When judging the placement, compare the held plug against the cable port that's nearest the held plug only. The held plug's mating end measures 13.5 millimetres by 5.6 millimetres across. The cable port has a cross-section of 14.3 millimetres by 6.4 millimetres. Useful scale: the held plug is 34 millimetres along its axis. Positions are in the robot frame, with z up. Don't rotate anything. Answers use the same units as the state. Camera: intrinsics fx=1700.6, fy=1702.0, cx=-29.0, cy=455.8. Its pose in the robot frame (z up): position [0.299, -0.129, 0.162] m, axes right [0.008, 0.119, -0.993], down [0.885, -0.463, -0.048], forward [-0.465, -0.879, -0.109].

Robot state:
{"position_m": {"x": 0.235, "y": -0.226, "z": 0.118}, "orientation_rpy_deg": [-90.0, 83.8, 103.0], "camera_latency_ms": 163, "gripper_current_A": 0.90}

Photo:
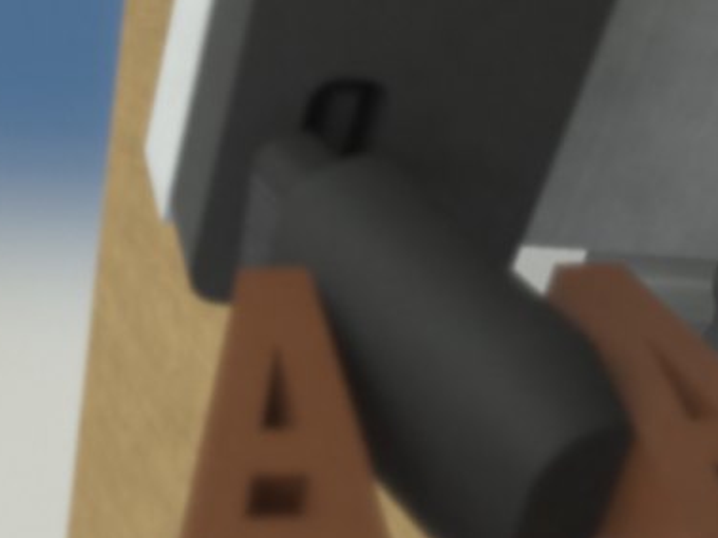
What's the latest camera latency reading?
163 ms
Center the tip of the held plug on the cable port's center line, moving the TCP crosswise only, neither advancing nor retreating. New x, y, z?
{"x": 0.234, "y": -0.223, "z": 0.114}
